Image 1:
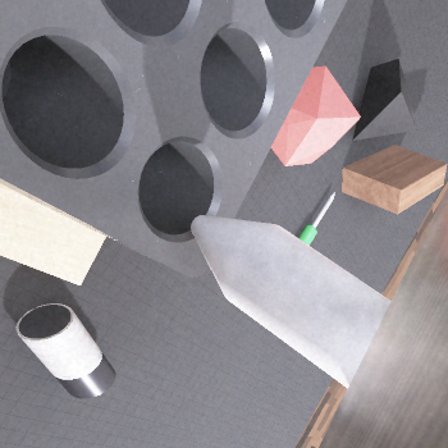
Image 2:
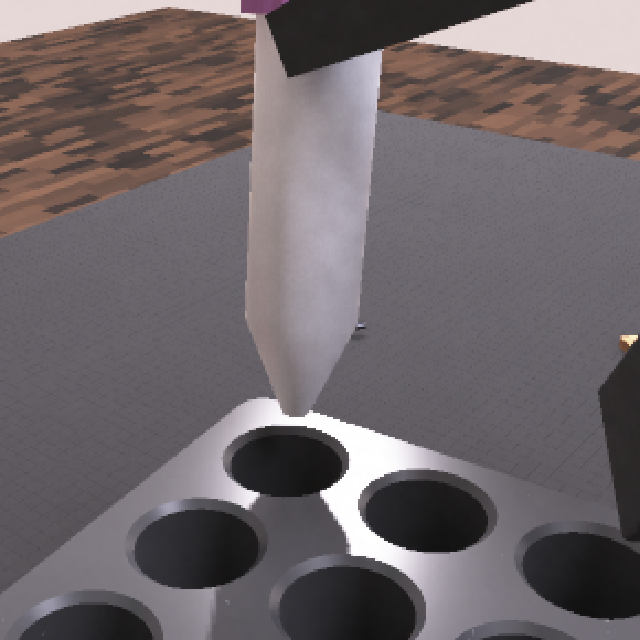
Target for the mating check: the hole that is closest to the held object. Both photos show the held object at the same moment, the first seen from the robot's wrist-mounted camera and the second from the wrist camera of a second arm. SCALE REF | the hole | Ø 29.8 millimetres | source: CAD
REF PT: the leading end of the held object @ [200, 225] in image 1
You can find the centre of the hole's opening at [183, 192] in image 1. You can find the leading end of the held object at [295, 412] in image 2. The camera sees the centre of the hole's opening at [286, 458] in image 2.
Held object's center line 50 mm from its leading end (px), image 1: [316, 307]
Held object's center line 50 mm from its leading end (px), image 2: [307, 221]
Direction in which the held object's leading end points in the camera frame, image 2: [-0.04, 0.90, 0.44]
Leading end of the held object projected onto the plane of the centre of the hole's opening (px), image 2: [294, 443]
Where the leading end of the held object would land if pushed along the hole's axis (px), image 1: [177, 214]
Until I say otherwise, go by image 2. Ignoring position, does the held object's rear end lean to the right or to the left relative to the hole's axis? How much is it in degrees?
Right, 3 deg
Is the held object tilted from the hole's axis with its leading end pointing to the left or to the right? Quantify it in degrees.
Left, 3 deg
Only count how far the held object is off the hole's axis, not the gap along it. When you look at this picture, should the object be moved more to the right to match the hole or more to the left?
left
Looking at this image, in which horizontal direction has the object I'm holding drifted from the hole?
To the right.
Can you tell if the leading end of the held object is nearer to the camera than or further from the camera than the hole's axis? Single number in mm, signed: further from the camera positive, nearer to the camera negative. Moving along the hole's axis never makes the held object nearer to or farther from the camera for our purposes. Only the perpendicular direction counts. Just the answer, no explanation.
7.2
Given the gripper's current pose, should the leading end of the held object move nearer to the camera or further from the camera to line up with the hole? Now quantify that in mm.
Nearer, 7.2 mm
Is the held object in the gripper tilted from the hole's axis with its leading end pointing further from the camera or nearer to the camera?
Nearer
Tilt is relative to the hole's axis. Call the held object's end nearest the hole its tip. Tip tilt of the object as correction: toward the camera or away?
As correction, the tip should be tilted 9° away from the camera.
